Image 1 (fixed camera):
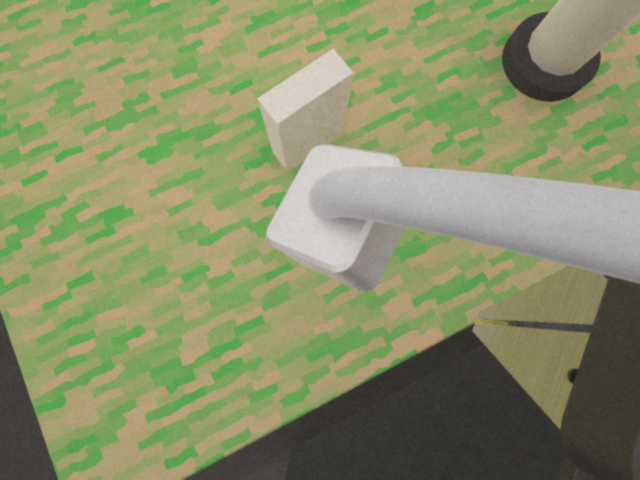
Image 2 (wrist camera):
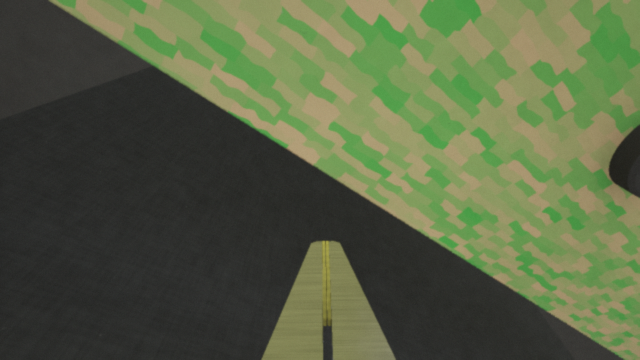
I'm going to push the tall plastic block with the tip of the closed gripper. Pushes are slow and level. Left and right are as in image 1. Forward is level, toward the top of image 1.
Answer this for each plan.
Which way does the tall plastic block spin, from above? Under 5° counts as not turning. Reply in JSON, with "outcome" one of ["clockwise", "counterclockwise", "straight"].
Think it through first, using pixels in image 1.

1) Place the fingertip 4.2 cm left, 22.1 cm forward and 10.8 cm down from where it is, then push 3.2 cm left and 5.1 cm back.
Center of mass: (307, 118)
Path: (370, 88) to (337, 136)
Looking along the push, its line passes 2.3 cm left of the center of mass.
Pushing on the left turns it clockwise.
Answer: {"outcome": "clockwise"}
